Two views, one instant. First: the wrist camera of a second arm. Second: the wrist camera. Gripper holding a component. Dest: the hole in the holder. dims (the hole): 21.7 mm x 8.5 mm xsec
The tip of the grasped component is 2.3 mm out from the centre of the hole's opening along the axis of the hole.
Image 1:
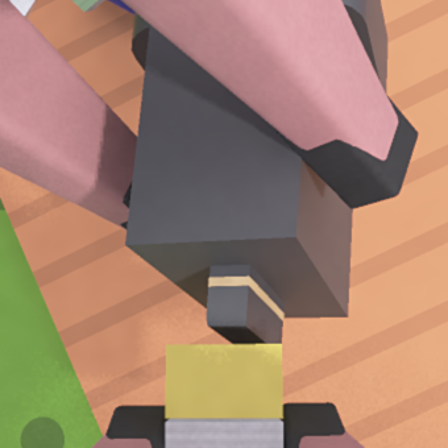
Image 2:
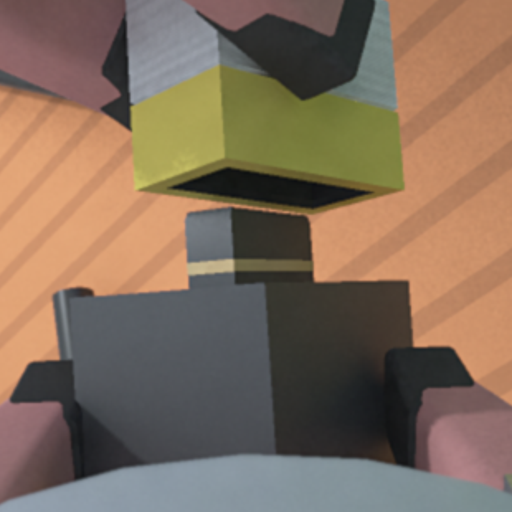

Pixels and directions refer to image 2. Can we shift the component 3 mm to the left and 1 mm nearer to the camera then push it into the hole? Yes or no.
No. That move goes the wrong way. Tilt the component's tail end 6° nearer to the camera, pivoting on its tip. Twist it 17° anticlockwise, as seen from its tail end. Shift the component 3 mm to the right and 1 mm nearer to the camera. Then push it straight in.
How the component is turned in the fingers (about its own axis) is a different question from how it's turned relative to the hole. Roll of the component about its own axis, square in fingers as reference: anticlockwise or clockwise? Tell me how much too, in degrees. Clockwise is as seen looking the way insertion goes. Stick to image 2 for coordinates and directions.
31° anticlockwise
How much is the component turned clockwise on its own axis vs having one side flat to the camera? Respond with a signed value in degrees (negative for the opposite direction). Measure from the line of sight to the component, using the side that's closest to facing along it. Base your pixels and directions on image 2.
-29
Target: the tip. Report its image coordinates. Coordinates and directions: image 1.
(245, 341)
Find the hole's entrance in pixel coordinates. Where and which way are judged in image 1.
(226, 357)
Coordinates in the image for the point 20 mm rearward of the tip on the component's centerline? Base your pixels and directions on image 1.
(255, 214)
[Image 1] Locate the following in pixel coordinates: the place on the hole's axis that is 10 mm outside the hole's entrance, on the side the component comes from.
(226, 291)
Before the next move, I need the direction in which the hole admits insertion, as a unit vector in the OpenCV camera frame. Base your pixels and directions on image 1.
[0.00, 0.99, -0.14]
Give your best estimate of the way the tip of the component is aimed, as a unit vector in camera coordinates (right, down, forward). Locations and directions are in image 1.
[-0.08, 0.97, -0.21]
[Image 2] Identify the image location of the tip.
(250, 213)
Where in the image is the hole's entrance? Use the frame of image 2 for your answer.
(274, 190)
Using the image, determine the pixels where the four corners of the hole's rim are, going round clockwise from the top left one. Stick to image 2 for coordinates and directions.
(176, 187), (227, 169), (365, 193), (313, 207)
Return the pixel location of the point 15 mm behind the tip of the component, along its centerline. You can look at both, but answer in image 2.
(259, 344)
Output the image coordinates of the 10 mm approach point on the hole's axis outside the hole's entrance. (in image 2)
(280, 277)
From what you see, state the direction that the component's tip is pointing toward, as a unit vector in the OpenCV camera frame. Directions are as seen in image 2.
[-0.06, -1.00, 0.03]
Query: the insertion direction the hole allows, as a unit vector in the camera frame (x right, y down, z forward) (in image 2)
[-0.06, -0.99, 0.14]
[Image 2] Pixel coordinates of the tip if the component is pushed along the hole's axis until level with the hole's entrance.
(249, 194)
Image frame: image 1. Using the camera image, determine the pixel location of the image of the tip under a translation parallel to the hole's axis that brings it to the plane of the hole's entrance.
(246, 356)
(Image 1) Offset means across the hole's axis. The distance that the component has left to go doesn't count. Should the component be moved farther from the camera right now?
Yes
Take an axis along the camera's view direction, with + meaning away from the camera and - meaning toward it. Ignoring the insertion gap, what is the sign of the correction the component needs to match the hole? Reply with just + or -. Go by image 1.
+
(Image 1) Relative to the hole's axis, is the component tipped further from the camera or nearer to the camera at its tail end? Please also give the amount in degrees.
4° further
